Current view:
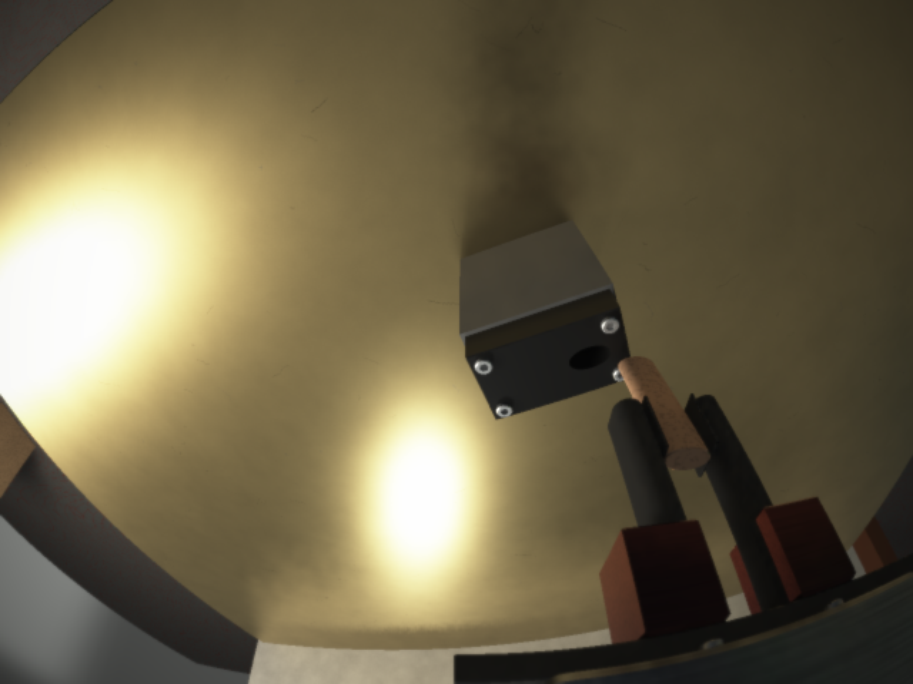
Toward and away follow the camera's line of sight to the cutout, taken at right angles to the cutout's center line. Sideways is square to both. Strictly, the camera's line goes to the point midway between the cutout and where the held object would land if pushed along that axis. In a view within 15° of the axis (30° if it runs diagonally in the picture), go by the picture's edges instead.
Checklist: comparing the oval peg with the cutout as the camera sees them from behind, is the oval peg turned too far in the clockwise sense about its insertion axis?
Yes

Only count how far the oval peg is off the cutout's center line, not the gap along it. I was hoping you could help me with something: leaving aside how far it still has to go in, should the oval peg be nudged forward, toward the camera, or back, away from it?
forward

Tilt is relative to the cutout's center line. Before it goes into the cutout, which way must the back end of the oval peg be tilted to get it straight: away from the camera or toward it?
The back end must be tilted 11° away from the camera.

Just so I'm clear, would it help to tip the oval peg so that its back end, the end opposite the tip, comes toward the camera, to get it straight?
No

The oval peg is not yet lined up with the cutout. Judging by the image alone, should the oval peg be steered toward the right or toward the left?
Toward the left
